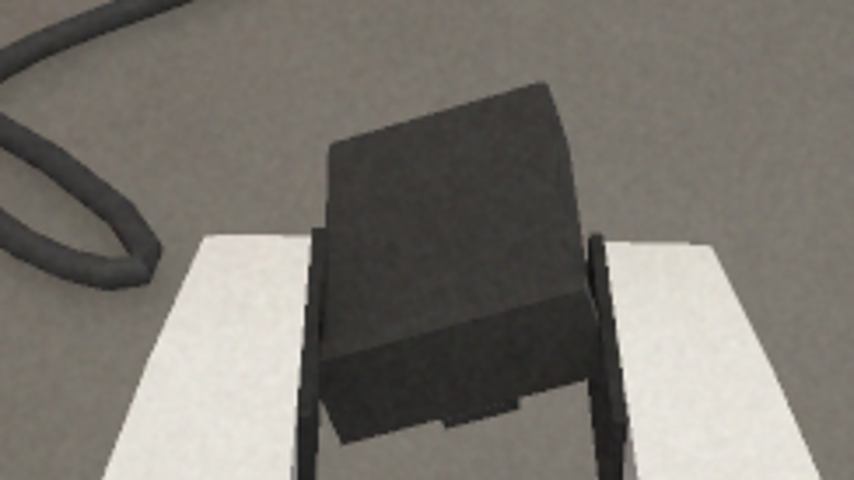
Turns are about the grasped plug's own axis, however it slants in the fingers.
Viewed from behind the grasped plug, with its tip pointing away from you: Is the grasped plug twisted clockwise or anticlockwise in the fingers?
Anticlockwise

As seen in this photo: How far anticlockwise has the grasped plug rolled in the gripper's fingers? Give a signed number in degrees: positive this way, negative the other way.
20

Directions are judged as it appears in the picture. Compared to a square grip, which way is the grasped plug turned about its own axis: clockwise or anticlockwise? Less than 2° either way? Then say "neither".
Anticlockwise

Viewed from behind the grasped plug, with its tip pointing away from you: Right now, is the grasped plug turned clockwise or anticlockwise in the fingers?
Anticlockwise
